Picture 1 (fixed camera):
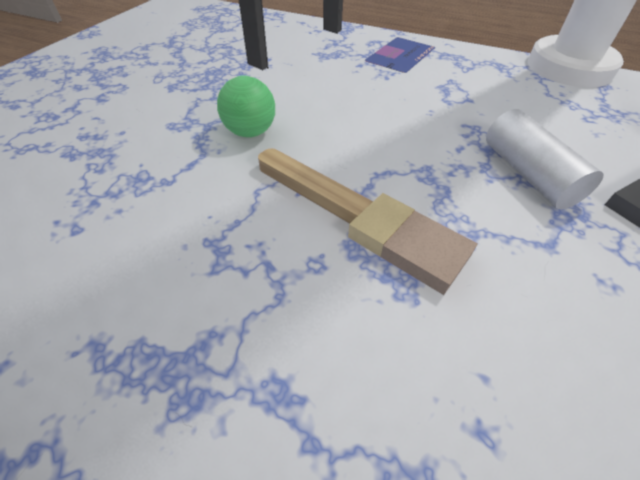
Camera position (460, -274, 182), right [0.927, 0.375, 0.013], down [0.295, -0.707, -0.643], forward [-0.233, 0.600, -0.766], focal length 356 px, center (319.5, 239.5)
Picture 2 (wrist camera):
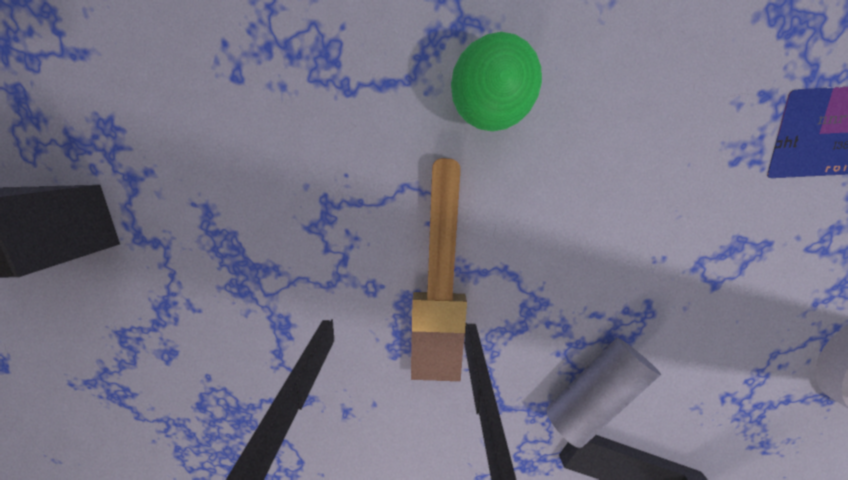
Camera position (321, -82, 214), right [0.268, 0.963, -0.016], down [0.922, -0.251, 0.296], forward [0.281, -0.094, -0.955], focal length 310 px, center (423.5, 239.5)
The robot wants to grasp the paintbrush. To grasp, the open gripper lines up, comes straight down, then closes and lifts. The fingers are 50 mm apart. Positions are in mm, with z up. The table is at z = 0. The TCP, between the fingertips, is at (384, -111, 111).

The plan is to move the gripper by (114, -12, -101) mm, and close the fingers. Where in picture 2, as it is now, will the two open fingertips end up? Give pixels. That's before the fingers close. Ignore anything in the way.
(406, 380) and (469, 382)

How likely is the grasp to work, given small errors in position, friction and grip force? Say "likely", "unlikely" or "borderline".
borderline

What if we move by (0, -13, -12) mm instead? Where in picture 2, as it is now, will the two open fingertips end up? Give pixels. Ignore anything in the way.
(312, 320) and (430, 323)

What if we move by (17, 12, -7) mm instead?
(380, 346) and (501, 349)

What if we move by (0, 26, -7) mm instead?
(400, 304) and (527, 307)

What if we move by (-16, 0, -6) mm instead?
(323, 285) and (453, 288)

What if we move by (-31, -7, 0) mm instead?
(286, 261) and (426, 264)

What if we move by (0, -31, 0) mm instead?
(259, 347) and (386, 350)

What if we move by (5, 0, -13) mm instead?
(347, 322) and (464, 325)
